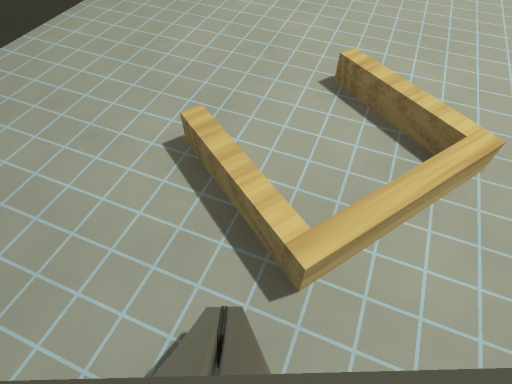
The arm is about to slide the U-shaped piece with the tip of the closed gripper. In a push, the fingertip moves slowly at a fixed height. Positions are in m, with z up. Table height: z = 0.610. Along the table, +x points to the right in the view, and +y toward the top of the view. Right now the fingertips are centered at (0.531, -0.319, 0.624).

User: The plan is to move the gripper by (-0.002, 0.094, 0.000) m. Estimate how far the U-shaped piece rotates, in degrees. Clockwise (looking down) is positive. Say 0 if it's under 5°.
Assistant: 14

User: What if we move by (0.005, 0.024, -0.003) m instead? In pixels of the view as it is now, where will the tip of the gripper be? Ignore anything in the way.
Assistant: (239, 266)

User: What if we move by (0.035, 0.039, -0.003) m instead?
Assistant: (303, 239)
